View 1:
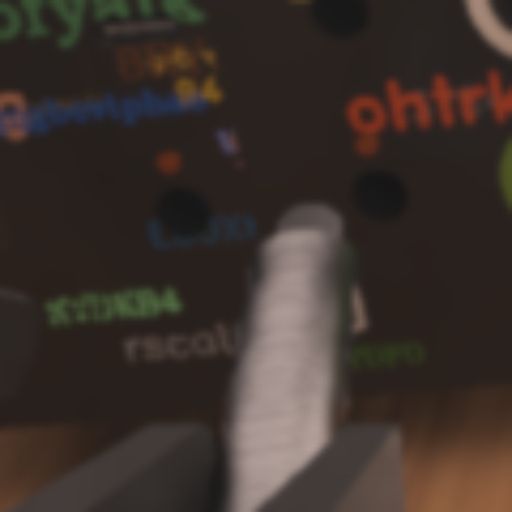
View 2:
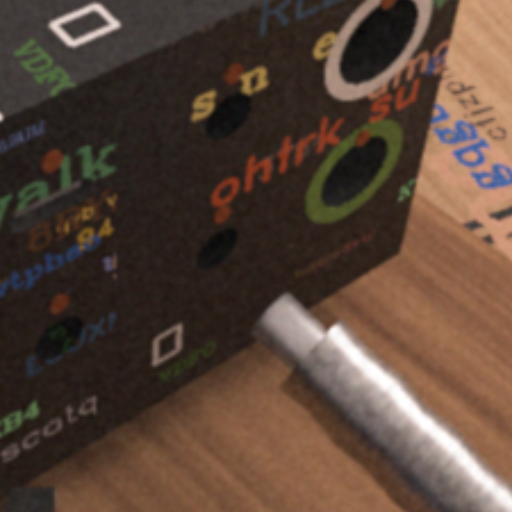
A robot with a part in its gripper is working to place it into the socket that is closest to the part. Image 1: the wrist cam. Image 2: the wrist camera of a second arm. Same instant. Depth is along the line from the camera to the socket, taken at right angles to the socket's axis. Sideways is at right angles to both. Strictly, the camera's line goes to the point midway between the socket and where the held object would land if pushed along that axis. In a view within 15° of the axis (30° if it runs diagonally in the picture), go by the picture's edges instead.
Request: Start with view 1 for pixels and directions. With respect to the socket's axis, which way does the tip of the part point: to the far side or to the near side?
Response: Near side

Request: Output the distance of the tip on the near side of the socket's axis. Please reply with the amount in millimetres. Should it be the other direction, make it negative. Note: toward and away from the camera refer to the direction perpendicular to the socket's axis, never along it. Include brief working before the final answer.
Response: View 1: tip at (311, 225), socket at (379, 195)
View 2: tip at (268, 311), socket at (217, 249)
Let g be the gap along the axis, d the offset away from view 1's camera, and s the offset to the right in view 1
s ≈ -3.3 mm
In view 1 it looks 5.2 mm out along the axis: 0.53 g + 0.85 d + 0.02 s = 5.2
In view 2 it looks 7.7 mm out along the axis: 0.88 g + 0.15 d + 0.46 s = 7.7
Solving: g = 10.5 mm, d = -0.4 mm
Answer: 0.4
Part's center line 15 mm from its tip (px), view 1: (293, 350)
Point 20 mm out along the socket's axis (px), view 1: (301, 303)
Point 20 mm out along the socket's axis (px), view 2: (346, 384)
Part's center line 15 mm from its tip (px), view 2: (384, 425)
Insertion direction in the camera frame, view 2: [-0.60, -0.55, 0.57]
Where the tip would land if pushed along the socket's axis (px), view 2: (202, 241)
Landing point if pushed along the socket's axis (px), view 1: (352, 172)

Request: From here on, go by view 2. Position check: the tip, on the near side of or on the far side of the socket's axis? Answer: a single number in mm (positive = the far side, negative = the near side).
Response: -3.3

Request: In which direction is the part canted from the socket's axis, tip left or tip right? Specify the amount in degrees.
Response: 2° left

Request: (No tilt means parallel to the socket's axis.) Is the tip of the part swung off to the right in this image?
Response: No.
